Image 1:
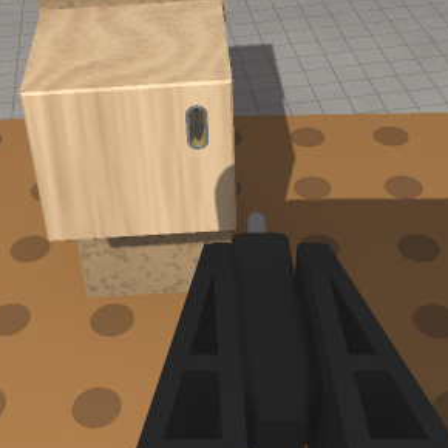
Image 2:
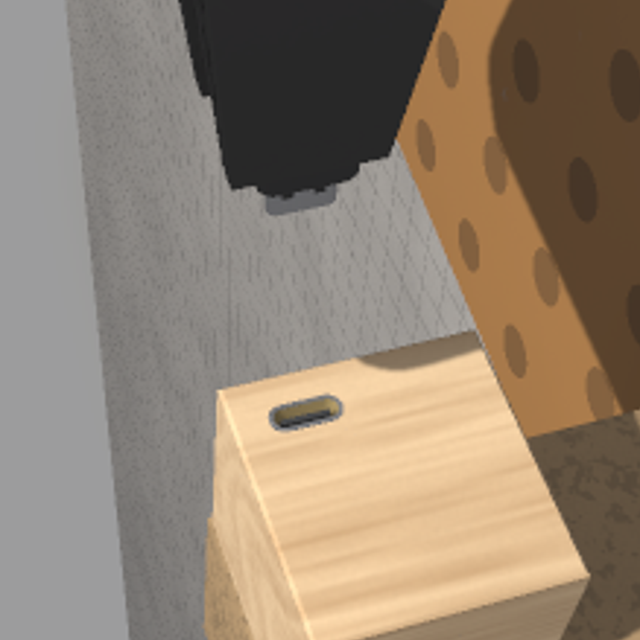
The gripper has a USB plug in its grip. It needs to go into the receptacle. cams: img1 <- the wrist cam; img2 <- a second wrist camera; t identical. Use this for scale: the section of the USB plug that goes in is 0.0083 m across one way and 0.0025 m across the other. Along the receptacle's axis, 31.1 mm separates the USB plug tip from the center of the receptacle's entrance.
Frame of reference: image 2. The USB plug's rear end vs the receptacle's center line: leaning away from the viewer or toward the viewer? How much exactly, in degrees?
3° toward
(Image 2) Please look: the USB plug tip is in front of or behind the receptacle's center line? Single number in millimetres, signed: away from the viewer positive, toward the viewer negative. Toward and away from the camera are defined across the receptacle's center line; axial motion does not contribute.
7.2
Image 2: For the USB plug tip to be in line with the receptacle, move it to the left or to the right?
Right
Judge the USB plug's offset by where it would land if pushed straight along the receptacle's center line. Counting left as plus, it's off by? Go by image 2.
3.5 mm
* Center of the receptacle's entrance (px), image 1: (197,127)
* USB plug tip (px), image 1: (255,233)
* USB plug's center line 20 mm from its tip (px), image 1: (265,322)
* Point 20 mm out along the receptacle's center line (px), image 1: (201,194)
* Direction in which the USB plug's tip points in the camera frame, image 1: [0.00, -0.51, 0.86]
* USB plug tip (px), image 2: (300,203)
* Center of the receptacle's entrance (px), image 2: (306,413)
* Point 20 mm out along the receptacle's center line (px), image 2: (318,317)
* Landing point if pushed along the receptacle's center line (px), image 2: (284,364)
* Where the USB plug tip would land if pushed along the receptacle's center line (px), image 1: (239,123)
